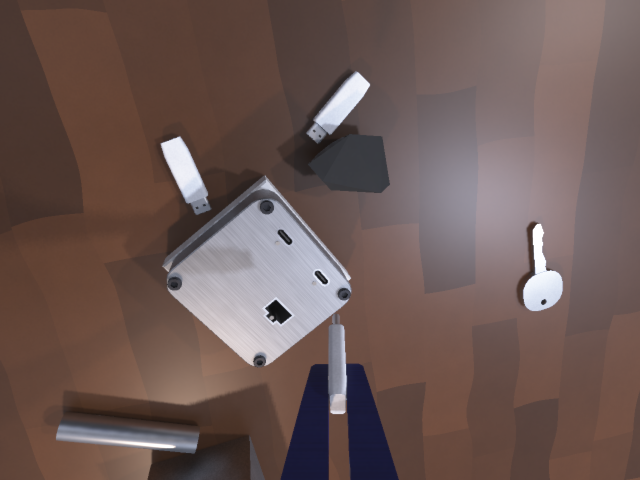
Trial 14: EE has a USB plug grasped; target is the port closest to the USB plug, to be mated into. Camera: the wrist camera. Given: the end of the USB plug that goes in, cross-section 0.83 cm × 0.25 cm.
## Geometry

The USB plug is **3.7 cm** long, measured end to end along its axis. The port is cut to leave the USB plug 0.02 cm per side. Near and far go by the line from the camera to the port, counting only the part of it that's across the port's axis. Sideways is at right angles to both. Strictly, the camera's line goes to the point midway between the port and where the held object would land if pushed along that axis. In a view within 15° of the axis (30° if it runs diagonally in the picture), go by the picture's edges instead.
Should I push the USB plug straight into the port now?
No. Swing the USB plug's back end 15 deg right and 7 deg closer to the camera, pivoting on its tip. Twist it 35 deg counterclockwise, as seen from its back end. Move the USB plug 1.6 mm right and 1.3 mm farther from the camera. Then push it straight in.
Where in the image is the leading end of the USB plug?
(336, 321)
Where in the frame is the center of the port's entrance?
(321, 277)
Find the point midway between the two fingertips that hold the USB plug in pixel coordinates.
(337, 367)
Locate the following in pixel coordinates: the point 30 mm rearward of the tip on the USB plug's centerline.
(337, 386)
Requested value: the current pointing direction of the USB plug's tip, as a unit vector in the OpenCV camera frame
[0.02, -0.51, 0.86]
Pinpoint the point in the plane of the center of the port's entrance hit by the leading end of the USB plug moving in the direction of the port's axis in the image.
(317, 276)
